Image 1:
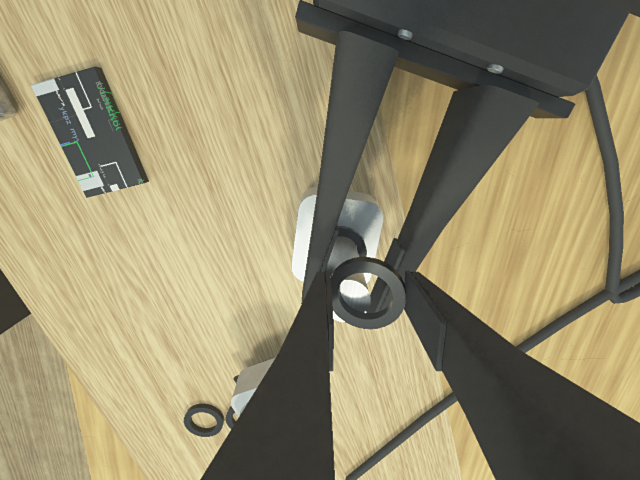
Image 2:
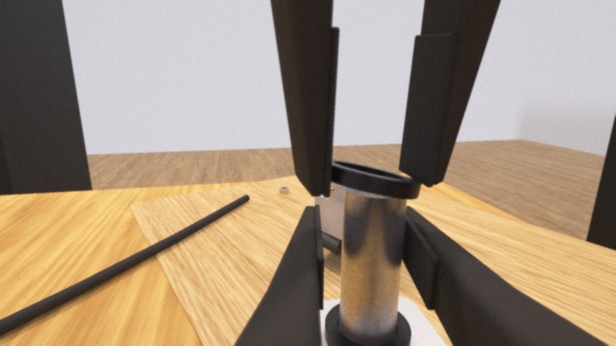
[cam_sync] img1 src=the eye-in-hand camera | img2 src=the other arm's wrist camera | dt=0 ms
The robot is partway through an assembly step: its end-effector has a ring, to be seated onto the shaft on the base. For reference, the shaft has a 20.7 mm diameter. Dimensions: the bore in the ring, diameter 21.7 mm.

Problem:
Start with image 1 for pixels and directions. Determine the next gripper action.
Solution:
Swing the ring's back end 14° right, pivoting on its leading end. Move the ring 9.0 mm left and 5.6 mm to the far side. Then slide it straight on.
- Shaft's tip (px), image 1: [346, 301]
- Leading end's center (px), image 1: [366, 290]
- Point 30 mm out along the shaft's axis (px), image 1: [353, 346]
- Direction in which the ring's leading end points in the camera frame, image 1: [0.24, -0.39, 0.89]
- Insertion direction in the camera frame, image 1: [0.00, -0.35, 0.94]
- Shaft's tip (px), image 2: [375, 187]
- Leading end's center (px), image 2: [365, 184]
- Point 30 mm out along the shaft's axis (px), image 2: [381, 94]
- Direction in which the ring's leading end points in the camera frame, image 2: [-0.22, 0.97, 0.13]
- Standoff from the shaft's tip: 3.9 mm
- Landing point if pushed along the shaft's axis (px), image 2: [364, 196]
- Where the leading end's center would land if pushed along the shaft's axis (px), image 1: [365, 286]
